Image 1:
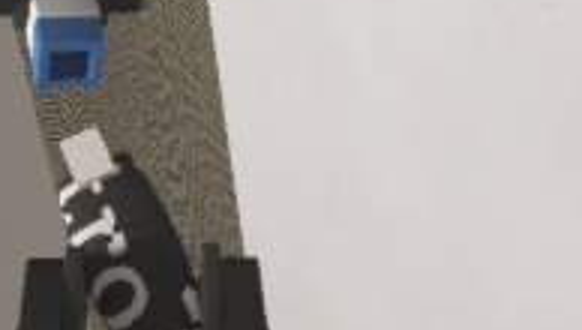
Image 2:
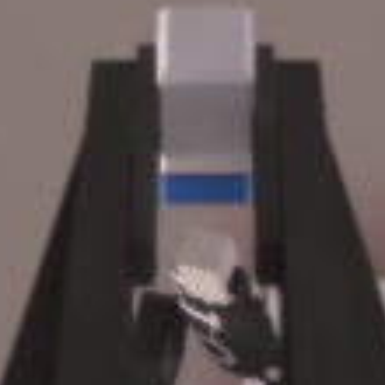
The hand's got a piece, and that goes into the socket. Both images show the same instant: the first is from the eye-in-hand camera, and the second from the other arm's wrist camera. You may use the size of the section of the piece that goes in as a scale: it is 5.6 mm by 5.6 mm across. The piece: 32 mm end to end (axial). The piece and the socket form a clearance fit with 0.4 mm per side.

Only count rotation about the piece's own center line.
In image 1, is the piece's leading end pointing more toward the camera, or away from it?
Away

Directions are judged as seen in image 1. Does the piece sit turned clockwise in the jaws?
No

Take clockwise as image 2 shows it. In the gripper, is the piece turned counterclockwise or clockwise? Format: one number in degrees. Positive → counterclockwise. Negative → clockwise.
-13

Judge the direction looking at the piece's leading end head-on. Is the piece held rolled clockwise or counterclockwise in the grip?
Clockwise
